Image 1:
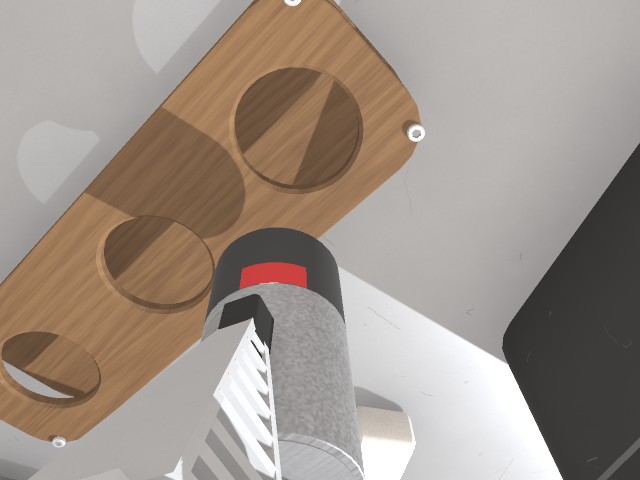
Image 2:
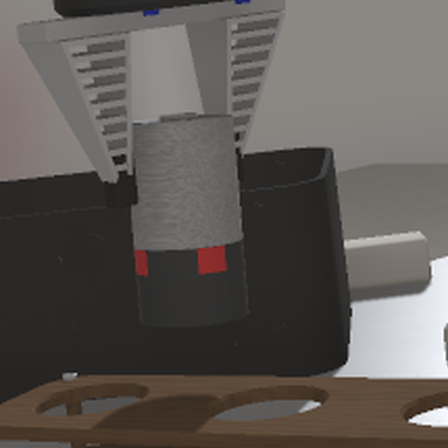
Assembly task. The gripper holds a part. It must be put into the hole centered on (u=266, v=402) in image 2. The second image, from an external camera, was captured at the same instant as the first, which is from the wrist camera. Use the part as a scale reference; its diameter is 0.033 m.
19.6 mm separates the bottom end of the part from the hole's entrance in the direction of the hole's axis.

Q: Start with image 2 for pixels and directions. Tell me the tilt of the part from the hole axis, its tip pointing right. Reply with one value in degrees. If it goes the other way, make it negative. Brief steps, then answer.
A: Tip at [194, 318]
50 mm back along its center line: [181, 154]
If it were straight, that would be at [174, 155]
The difference has a component of 7.3 px right
At about 3.32 px/mm, that's 7.3 / 3.32 = 2.2 mm
Its tail end leans asin(2.2 / 50) = 3° that way, so its tip points left
Answer: -3

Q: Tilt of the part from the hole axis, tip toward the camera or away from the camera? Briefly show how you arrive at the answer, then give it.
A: If it were straight, the part would be seen about 79° from end-on
It's seen about 81° from end-on
Its tail end leans 81 - 79 = 2° away from the camera, so its tip points toward the camera
Answer: Toward

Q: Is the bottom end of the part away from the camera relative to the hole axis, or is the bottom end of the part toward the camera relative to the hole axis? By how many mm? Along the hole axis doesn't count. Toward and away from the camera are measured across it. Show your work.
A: Image 2: tip at [194, 318], hole at [266, 402]
Image 1: tip at [277, 279], hole at [156, 267]
Let g be the gap along the axis, d the offset away from image 2's camera, and s the offset to the right in image 2
s ≈ -17.8 mm
In image 2 it looks 27.5 mm out along the axis: 0.97 g + 0.25 d = 27.5
In image 1 it looks 29.8 mm across the axis (right is positive): 0.97 d + 0.24 s = 29.8
Solving: g = 19.3 mm, d = 35.1 mm
Answer: Away, 35.1 mm

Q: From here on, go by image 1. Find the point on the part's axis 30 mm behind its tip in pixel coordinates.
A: [274, 361]

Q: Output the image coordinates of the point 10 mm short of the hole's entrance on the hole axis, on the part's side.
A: [147, 286]

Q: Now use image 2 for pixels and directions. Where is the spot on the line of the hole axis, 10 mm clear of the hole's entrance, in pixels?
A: [262, 367]

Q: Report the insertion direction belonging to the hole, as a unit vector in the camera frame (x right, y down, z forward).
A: [0.12, 0.99, 0.07]

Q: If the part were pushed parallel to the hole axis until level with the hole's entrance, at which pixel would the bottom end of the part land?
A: [202, 381]

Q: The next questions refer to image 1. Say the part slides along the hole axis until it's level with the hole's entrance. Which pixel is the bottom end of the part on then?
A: [280, 242]
